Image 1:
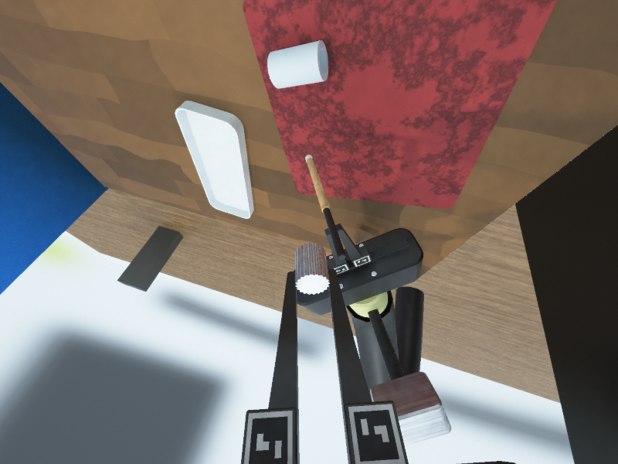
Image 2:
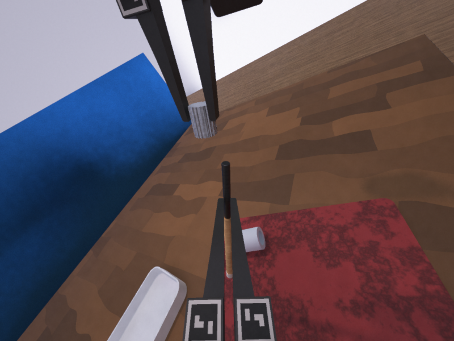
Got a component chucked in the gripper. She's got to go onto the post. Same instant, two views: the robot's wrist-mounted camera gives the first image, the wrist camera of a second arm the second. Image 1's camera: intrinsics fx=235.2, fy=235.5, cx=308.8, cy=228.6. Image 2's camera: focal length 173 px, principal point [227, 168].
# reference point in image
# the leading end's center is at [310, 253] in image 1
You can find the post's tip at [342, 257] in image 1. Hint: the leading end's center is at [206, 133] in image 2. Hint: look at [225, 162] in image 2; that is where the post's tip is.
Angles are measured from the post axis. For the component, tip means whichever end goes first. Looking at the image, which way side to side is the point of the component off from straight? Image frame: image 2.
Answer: Right
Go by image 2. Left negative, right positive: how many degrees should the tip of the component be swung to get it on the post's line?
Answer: -5°
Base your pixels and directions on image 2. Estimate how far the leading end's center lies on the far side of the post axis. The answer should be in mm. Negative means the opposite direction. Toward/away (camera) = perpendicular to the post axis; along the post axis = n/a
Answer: 25.8
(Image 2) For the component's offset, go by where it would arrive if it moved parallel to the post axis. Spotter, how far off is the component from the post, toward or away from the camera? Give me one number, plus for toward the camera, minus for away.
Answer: -25.8 mm
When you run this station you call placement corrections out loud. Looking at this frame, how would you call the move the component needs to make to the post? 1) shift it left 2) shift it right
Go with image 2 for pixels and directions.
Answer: 2
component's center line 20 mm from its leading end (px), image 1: [312, 283]
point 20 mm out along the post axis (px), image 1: [350, 283]
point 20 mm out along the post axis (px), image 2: [224, 132]
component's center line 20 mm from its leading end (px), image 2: [200, 105]
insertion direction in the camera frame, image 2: [0.03, 0.83, 0.56]
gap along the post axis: 9.2 mm
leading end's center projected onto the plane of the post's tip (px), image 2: [207, 145]
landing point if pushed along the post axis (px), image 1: [308, 241]
